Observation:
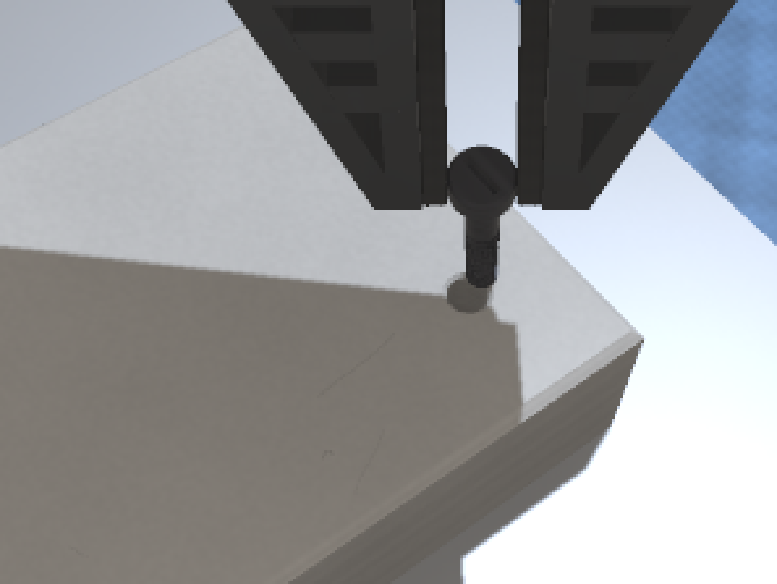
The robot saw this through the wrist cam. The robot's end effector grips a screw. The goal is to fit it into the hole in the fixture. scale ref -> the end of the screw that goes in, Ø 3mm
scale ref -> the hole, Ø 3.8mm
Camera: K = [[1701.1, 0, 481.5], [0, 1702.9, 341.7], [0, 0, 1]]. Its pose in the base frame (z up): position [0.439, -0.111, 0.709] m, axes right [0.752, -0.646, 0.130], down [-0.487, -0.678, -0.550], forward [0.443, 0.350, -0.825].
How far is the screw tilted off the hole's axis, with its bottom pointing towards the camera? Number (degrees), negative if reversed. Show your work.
If it were straight, the screw would be seen about 37° from end-on
It's seen about 24° from end-on
Its tail end leans 37 - 24 = 13° closer to the camera, so its bottom points farther from the camera
=> -13
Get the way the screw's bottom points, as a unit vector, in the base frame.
[0.23, 0.07, -0.97]
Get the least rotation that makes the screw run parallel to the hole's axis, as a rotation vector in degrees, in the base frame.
[-4, 13, 0]
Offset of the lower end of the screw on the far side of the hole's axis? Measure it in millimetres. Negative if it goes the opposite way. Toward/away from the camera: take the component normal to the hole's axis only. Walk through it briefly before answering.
Bottom at (481, 274), hole at (468, 293)
Gap along the axis ≈ 0.5 mm
Pushed straight in, it lands at (481, 277)
Its miss has a component of 18.1 px farther from the camera
Scale that way ≈ 8.98 px/mm
Offset = 18.1 / 8.98 = 2.0 mm
=> 2.0
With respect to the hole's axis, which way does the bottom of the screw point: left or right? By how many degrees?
5° right
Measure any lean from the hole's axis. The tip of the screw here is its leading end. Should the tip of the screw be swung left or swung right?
It should be swung left.
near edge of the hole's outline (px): (464, 309)
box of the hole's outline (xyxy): [447, 275, 489, 310]
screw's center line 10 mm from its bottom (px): (481, 225)
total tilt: 14°
